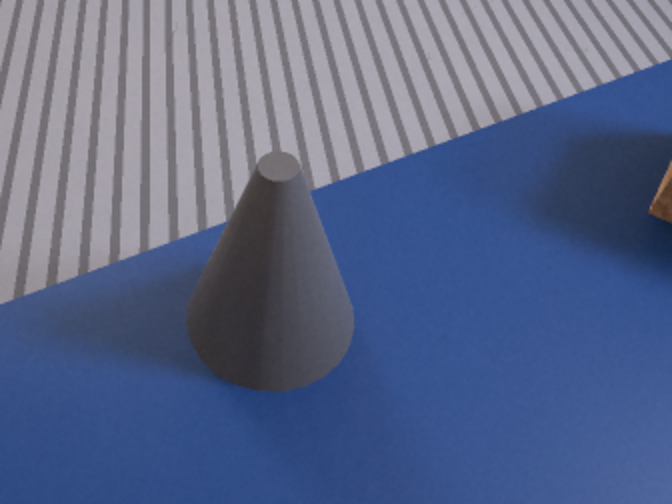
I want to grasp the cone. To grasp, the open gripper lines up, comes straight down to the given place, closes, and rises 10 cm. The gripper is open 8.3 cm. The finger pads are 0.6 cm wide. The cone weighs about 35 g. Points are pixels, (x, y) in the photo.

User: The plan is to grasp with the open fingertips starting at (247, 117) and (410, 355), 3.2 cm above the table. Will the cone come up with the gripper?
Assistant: No
